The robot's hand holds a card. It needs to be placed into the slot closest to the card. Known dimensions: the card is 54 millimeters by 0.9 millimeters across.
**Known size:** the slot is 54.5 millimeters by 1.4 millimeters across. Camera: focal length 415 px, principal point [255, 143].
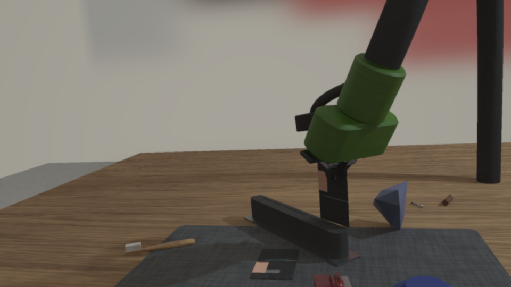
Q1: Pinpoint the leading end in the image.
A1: [334, 222]
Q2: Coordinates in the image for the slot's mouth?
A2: [321, 221]
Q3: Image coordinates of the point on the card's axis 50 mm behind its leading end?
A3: [332, 187]
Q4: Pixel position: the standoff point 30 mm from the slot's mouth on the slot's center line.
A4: [320, 200]
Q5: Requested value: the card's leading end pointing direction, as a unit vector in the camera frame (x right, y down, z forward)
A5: [0.08, 0.98, 0.17]
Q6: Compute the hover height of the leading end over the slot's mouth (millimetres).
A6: 0.8 mm
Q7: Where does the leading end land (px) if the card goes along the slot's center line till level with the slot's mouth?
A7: [334, 223]
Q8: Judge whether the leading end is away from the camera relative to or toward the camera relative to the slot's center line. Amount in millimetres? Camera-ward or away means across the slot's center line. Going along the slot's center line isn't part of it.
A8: Unclear from this view: somewhere between 11.0 mm toward and 6.0 mm away. A closer look or another angle would help.
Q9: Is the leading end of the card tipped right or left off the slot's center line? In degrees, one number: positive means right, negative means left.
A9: 0
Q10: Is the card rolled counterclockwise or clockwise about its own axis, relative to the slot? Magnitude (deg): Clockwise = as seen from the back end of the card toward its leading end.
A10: counterclockwise, 3°
